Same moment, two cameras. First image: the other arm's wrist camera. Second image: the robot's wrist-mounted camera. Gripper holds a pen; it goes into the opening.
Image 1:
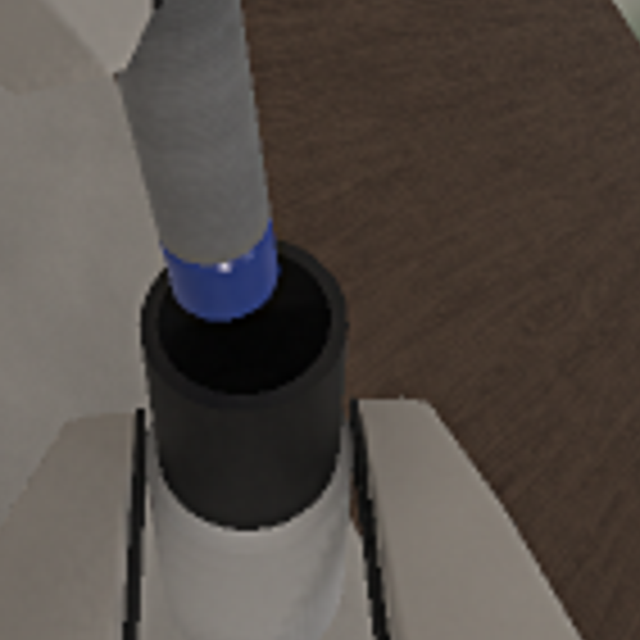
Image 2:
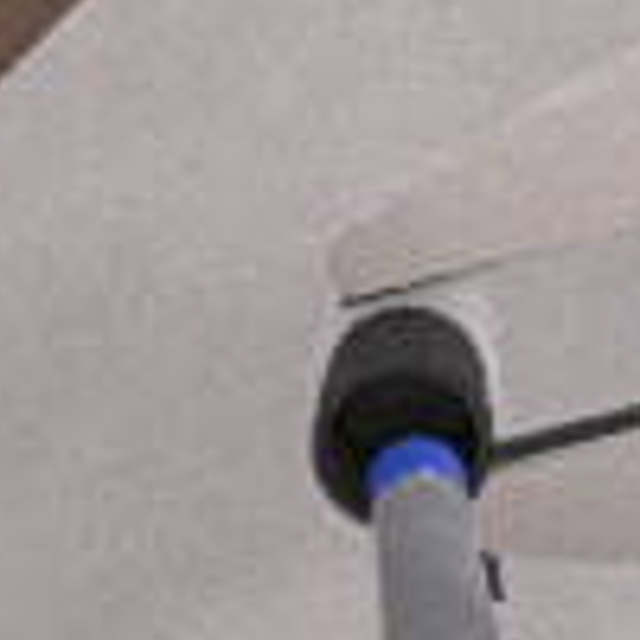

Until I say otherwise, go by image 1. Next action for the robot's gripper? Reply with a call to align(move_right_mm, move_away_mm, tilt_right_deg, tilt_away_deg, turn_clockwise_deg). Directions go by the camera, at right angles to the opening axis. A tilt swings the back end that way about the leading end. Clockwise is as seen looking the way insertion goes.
align(1.4, 1.0, 5, 3, 0)
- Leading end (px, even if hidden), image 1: (225, 279)
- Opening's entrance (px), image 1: (244, 317)
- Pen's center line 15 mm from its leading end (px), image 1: (202, 166)
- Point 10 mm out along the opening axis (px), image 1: (241, 247)
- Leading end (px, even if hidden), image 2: (416, 479)
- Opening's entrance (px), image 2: (402, 445)
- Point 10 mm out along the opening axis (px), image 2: (400, 479)
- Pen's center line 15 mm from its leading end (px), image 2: (426, 548)
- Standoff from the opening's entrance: 7.1 mm
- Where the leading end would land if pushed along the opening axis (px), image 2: (416, 455)
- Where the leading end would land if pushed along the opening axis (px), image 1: (228, 328)
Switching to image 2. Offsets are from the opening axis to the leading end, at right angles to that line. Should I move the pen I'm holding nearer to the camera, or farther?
I should move it nearer.
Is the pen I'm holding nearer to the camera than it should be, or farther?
It's farther than it should be.
